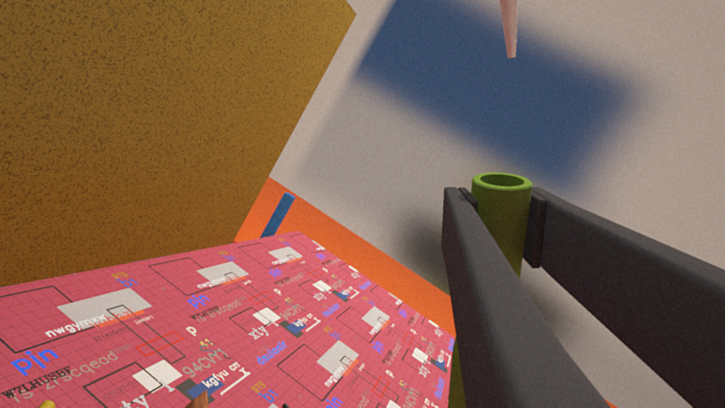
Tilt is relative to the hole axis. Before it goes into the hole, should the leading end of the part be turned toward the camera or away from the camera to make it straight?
away
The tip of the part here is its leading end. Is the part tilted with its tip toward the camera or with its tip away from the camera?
It's tilted 4° with its tip toward the camera.
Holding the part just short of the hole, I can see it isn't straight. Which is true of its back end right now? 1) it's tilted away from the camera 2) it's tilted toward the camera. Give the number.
1
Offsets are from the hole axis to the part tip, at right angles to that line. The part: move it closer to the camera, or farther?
Farther
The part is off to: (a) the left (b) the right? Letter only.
a
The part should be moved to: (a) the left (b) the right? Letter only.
b
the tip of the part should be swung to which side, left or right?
left
